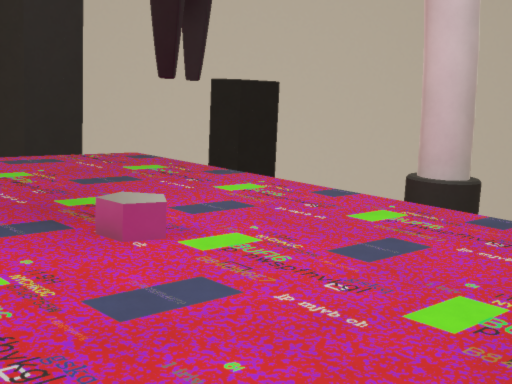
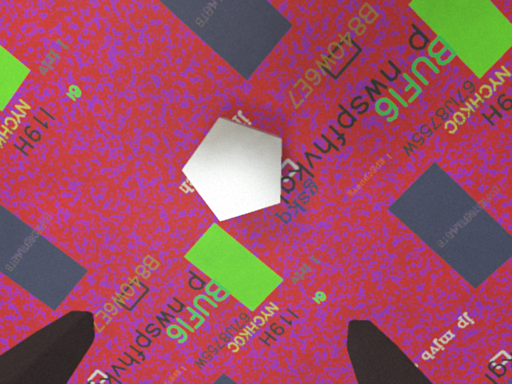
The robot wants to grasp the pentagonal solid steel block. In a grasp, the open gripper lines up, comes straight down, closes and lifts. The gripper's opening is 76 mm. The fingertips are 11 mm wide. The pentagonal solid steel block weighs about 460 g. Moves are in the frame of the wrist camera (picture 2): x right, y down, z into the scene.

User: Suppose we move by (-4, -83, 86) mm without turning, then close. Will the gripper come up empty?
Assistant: Yes.

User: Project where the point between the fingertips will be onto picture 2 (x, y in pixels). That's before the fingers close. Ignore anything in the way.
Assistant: (229, 115)

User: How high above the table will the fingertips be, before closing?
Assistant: 19 mm

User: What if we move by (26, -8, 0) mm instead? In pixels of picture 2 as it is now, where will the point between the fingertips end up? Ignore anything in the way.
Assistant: (307, 303)

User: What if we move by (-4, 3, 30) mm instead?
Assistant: (217, 306)

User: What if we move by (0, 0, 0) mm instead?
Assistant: (221, 329)

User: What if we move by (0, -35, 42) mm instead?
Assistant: (230, 207)

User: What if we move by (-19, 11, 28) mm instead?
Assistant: (179, 328)

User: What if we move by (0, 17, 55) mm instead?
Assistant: (232, 318)

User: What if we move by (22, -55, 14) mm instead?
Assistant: (290, 150)

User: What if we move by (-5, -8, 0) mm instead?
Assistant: (204, 302)
